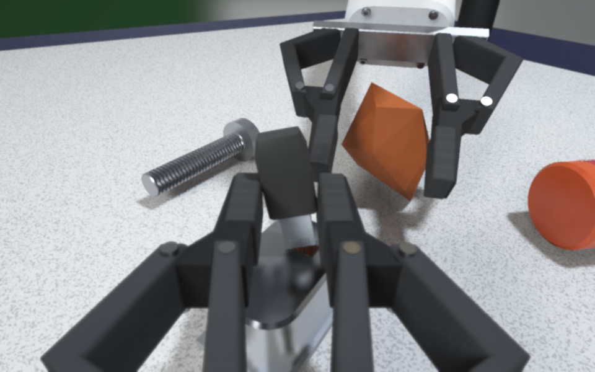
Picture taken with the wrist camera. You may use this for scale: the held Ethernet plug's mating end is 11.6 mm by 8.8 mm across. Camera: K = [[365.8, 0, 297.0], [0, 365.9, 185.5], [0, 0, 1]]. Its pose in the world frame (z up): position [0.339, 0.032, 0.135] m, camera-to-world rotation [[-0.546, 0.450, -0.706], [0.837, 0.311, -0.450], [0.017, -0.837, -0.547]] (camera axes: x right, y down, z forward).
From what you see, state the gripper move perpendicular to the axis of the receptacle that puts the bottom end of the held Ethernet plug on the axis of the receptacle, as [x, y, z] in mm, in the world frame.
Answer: [-2.3, -0.2, 0.0]
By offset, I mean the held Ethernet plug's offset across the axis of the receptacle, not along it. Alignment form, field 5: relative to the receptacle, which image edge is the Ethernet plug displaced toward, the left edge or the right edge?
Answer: Left edge
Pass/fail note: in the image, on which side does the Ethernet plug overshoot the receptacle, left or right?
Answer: Left
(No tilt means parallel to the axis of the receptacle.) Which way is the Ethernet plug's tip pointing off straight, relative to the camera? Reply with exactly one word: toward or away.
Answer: toward
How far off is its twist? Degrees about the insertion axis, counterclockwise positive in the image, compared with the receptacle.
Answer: +34
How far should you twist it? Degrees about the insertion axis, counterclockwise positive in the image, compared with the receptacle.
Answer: -34
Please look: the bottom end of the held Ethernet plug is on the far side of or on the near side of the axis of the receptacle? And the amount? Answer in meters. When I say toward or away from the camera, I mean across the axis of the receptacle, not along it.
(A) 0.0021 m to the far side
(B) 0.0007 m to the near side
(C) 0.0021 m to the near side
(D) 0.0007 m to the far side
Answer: C
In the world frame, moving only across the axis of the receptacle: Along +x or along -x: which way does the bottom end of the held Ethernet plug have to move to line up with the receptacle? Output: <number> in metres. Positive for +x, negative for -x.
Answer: -0.0023
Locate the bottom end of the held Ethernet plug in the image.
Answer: (300, 242)
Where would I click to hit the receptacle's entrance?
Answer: (303, 246)
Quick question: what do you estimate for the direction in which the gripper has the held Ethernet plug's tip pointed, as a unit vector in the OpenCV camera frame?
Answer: [0.18, 0.89, 0.42]
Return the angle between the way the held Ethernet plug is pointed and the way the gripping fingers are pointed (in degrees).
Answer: 98 degrees
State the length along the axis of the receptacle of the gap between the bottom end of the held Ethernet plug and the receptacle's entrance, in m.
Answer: 0.0039 m
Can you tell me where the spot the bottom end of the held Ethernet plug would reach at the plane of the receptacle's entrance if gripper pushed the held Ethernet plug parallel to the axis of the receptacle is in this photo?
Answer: (300, 249)
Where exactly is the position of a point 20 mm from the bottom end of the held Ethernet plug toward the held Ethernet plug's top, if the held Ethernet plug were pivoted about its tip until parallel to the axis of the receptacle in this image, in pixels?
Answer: (301, 201)
